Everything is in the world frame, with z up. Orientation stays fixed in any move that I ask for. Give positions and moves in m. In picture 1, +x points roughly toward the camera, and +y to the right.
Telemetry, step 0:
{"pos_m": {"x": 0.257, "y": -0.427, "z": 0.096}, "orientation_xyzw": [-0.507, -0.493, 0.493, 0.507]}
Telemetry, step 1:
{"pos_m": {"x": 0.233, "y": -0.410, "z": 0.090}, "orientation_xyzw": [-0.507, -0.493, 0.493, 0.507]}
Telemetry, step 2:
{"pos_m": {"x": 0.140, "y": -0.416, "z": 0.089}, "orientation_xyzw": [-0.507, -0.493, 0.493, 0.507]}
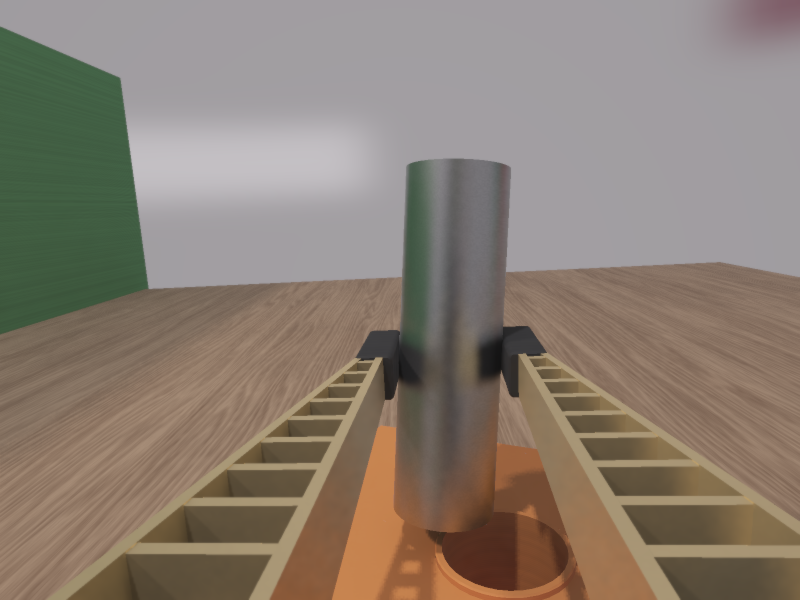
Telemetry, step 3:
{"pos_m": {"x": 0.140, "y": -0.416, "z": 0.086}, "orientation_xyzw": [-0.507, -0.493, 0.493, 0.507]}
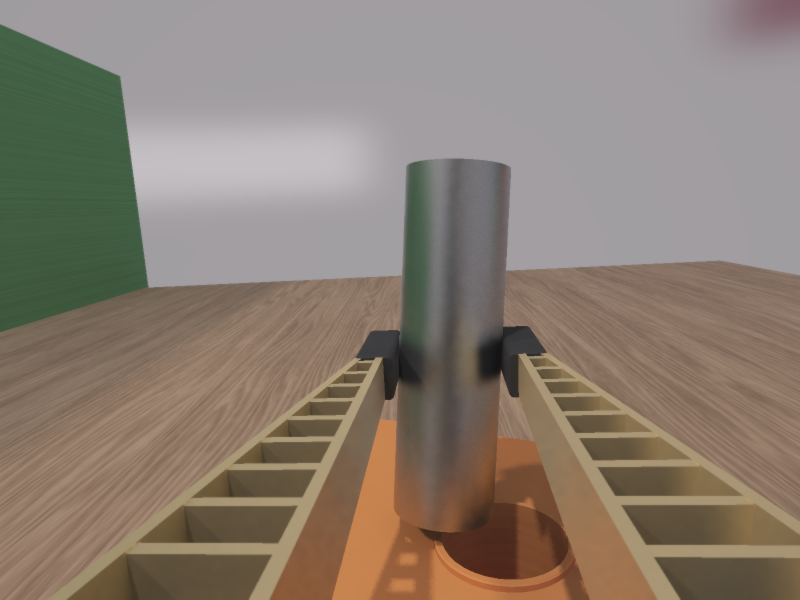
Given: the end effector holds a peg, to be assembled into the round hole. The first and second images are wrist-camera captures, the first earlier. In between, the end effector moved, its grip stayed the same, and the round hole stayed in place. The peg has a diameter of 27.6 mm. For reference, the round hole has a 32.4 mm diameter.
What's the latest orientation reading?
[-0.507, -0.493, 0.493, 0.507]
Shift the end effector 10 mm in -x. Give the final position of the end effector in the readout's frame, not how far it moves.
{"x": 0.130, "y": -0.416, "z": 0.086}
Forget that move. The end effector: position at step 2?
{"x": 0.140, "y": -0.416, "z": 0.089}
